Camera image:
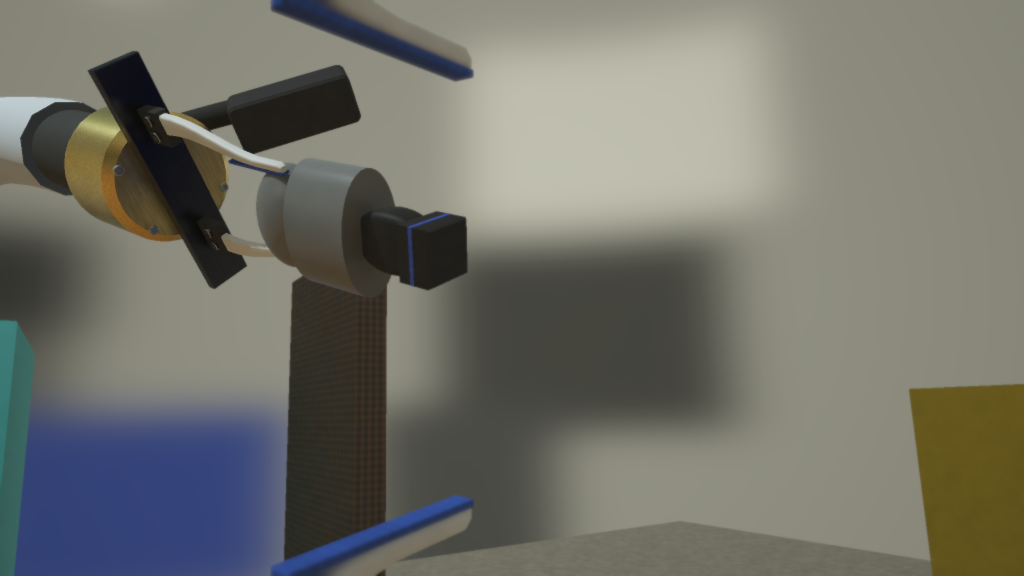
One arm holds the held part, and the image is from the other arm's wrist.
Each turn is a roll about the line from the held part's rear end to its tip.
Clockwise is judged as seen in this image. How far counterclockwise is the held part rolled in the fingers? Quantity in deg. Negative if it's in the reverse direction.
-19
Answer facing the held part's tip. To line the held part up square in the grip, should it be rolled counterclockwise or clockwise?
Counterclockwise
